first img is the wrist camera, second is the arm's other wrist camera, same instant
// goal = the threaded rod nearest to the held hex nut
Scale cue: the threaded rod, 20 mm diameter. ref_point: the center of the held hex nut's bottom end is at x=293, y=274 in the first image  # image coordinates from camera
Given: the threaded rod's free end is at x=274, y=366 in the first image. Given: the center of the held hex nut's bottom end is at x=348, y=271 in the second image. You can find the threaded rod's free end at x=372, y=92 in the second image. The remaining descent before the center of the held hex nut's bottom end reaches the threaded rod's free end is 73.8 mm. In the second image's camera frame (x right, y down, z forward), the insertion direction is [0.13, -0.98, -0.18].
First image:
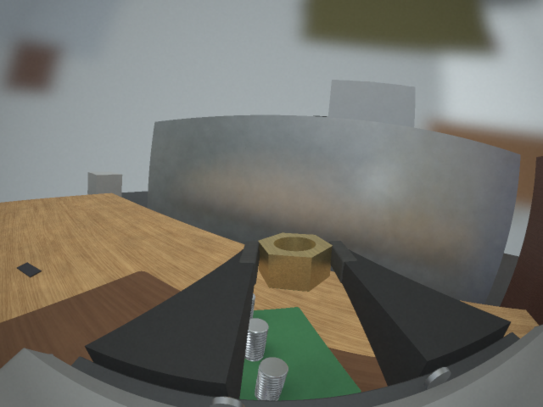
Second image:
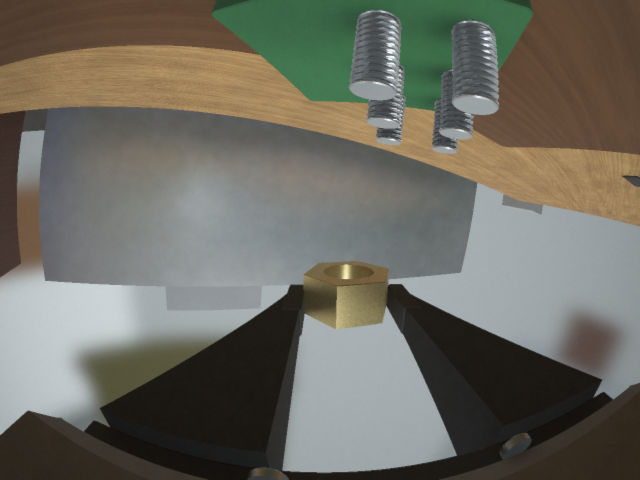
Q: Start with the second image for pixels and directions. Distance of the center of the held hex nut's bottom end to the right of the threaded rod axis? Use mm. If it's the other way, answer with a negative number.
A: 0
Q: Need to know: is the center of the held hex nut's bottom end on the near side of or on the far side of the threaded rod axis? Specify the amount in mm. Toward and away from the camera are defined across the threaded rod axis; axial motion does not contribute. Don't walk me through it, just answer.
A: 0 mm
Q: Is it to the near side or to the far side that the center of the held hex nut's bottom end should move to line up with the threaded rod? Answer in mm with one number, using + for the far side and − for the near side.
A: 0
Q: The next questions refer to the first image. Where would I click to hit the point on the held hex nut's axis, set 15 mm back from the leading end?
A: x=294, y=247
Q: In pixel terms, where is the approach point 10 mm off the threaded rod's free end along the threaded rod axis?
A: x=276, y=357
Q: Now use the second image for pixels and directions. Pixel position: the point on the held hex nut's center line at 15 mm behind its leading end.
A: x=347, y=305
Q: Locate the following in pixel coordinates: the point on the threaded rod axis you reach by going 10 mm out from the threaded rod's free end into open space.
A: x=370, y=114
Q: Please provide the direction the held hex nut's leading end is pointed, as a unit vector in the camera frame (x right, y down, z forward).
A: [0.00, -0.99, -0.17]
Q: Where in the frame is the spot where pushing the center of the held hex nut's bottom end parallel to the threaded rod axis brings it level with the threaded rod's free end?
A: x=372, y=92
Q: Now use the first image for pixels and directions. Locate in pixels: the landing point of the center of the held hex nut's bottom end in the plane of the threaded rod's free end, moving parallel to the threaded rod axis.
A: x=274, y=366
